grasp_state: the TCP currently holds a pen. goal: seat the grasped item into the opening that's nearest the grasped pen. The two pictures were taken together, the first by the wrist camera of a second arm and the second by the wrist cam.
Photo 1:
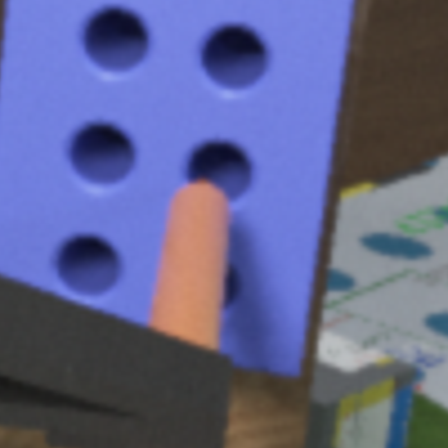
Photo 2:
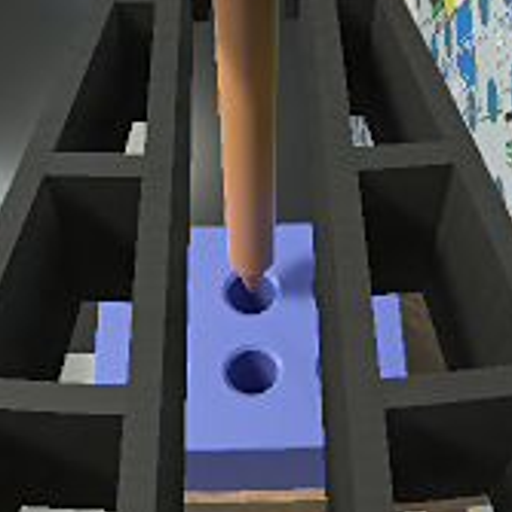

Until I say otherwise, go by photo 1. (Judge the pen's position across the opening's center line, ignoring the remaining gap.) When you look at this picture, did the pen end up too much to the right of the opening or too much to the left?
left
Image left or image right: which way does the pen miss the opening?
Image left
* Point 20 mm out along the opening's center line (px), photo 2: (250, 250)
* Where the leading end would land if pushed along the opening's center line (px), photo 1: (206, 174)
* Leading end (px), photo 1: (203, 182)
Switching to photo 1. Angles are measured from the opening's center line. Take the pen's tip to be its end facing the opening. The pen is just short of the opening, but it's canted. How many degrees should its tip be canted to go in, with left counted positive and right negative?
-3°
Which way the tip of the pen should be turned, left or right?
It should be turned to the right.
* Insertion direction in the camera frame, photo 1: [0.16, -0.19, 0.97]
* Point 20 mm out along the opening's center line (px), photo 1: (206, 214)
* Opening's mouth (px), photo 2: (251, 291)
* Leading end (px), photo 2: (251, 291)
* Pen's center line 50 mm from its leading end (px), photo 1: (188, 293)
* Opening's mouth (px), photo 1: (218, 175)
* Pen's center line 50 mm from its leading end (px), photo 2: (249, 155)
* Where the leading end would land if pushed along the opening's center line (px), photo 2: (252, 299)
